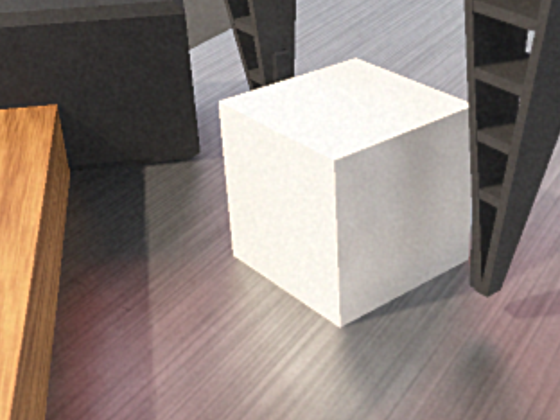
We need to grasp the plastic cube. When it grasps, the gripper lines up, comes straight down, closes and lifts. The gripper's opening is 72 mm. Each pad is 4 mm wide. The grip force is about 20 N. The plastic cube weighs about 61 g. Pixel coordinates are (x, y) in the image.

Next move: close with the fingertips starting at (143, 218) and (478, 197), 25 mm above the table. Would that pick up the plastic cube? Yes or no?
No
